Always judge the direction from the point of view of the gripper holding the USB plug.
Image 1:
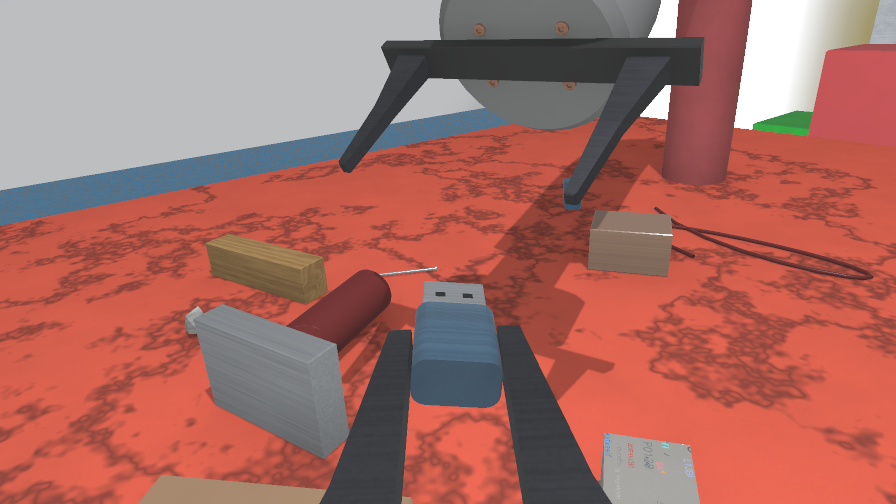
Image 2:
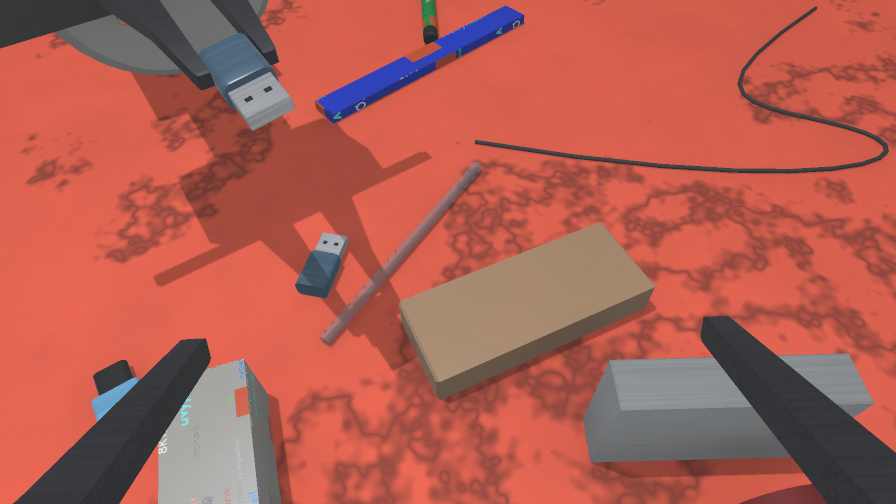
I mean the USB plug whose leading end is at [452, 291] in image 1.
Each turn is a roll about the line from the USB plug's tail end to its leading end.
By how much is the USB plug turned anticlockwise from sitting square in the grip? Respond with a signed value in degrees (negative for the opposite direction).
-7
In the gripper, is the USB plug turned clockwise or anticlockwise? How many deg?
7 deg clockwise
